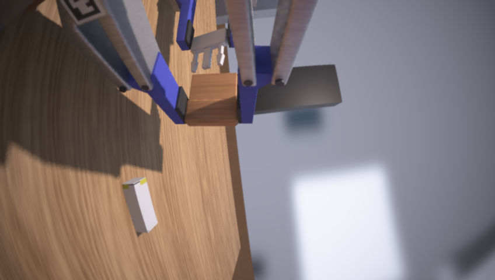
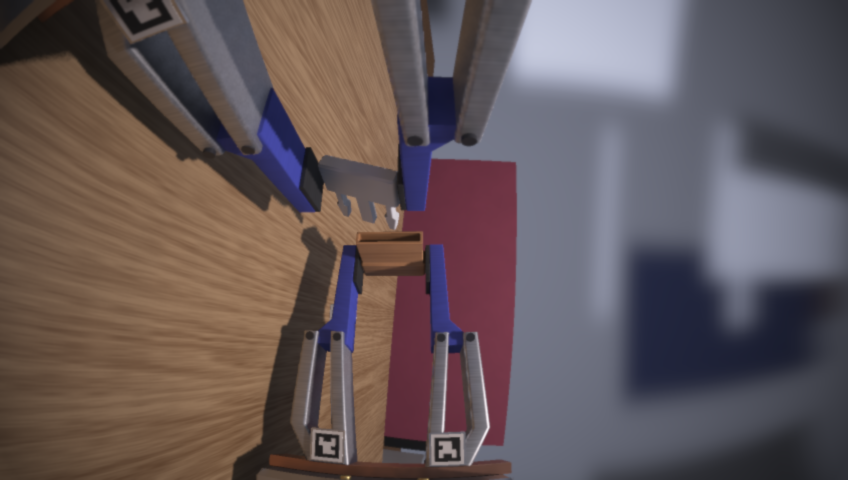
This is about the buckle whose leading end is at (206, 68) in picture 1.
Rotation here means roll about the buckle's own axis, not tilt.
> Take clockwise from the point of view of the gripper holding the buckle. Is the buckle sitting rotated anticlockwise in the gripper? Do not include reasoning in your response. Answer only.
no
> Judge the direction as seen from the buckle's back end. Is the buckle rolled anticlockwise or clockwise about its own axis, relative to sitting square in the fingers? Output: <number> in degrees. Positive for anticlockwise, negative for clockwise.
-18
